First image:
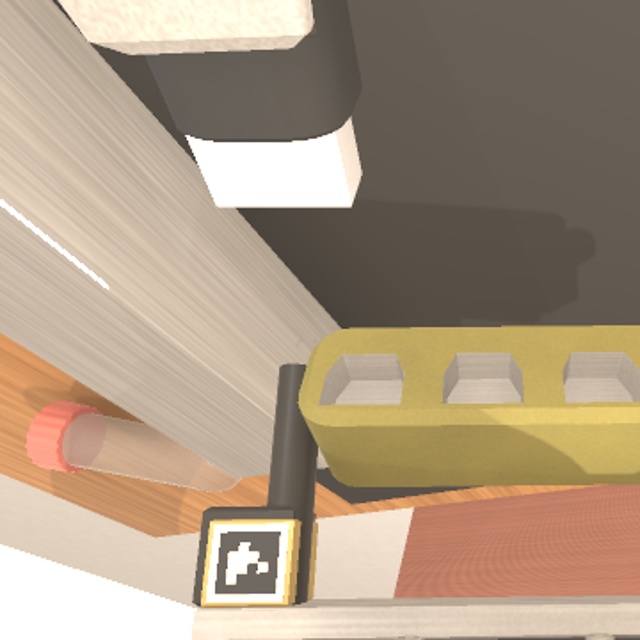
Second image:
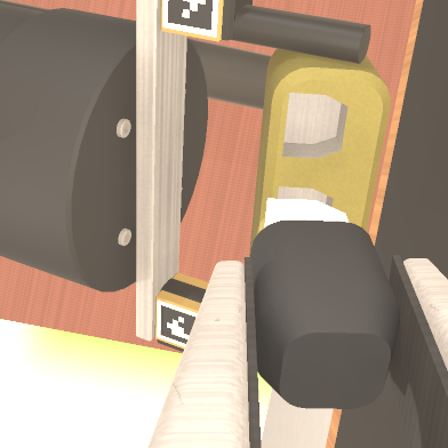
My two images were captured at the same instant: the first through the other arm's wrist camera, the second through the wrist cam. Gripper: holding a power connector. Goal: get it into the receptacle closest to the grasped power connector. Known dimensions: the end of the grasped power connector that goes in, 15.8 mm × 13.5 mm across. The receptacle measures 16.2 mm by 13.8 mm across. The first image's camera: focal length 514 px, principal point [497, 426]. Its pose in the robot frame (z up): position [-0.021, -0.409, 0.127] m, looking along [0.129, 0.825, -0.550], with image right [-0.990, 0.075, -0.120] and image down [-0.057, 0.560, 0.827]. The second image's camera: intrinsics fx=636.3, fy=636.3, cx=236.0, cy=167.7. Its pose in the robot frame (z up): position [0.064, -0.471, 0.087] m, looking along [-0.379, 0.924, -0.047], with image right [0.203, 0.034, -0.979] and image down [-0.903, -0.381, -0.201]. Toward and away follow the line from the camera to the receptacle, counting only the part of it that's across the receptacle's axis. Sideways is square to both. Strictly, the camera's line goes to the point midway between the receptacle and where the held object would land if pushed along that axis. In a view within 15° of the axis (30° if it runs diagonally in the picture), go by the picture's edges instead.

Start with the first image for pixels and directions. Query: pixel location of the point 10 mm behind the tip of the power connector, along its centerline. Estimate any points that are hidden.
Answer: [271, 91]
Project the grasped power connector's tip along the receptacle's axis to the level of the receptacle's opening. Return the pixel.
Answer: [370, 405]
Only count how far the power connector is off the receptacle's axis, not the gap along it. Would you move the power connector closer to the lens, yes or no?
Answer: No
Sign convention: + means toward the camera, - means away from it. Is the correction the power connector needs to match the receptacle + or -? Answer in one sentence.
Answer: The correction is -.
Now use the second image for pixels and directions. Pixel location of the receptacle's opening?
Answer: [315, 127]
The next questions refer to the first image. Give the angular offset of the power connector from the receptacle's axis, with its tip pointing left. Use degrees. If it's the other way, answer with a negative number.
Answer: 1
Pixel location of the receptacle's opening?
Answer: [364, 378]
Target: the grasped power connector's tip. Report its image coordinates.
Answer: [298, 181]
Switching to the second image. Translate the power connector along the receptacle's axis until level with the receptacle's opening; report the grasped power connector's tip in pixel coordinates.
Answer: [283, 133]
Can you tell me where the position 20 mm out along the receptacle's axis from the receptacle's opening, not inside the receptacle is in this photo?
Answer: [326, 165]
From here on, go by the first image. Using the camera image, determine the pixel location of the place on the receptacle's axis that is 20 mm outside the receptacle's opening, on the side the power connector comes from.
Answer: [340, 300]
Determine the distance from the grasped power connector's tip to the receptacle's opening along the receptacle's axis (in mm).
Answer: 45 mm
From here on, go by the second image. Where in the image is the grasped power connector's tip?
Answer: [302, 238]
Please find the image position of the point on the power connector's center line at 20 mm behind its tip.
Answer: [320, 316]
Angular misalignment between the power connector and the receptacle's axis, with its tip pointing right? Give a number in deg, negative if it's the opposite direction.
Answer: -2
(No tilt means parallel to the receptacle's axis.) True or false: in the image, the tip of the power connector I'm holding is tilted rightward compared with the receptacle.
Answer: False
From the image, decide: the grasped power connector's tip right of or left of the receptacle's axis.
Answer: Left
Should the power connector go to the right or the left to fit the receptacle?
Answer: It should go to the right.
